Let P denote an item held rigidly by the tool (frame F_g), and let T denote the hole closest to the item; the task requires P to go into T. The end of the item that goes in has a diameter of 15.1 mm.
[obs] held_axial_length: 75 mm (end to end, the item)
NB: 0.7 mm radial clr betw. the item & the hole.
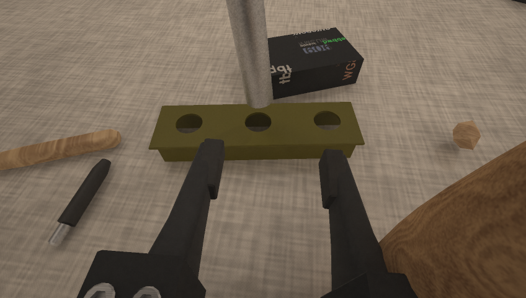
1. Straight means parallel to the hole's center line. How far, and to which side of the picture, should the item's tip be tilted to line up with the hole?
5° to the left

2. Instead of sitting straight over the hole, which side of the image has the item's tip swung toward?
Right

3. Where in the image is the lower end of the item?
[259, 99]

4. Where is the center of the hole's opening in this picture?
[258, 121]

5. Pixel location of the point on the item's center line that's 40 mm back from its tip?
[248, 25]

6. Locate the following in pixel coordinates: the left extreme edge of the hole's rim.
[244, 122]

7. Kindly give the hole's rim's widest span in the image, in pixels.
27 px

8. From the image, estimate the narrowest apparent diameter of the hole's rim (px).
19 px

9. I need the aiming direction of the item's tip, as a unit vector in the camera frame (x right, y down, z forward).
[0.11, 0.64, 0.76]

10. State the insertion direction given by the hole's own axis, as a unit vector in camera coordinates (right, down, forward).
[0.01, 0.60, 0.80]

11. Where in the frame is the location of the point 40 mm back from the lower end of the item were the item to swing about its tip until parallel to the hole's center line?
[257, 27]

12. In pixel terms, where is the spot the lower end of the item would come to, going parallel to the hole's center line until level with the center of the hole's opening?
[260, 122]
